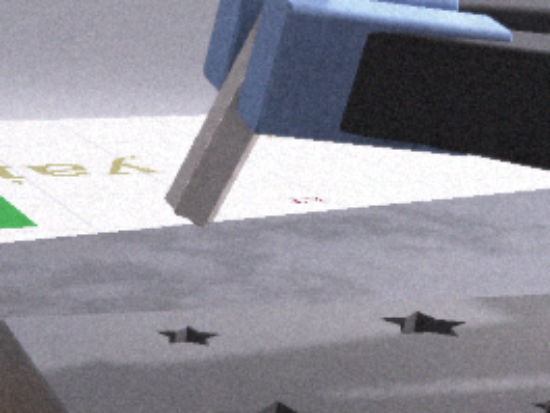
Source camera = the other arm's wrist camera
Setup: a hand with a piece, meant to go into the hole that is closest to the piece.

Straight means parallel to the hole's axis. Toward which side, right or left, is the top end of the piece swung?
right
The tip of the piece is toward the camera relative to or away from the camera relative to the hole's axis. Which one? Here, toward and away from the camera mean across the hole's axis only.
toward
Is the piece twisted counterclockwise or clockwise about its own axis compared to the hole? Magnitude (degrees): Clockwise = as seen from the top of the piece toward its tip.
0 degrees
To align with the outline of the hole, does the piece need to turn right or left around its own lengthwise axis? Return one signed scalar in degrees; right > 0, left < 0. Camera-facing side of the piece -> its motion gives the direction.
0
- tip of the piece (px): (187, 215)
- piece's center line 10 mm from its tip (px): (219, 155)
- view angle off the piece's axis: 76 degrees
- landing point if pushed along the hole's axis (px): (177, 340)
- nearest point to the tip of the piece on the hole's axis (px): (197, 212)
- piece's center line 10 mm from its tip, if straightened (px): (192, 148)
